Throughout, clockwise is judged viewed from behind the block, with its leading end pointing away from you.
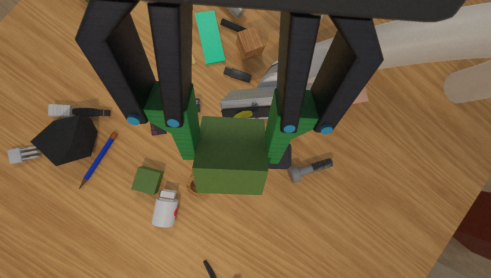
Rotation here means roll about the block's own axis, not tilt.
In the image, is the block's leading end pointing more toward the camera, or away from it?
away
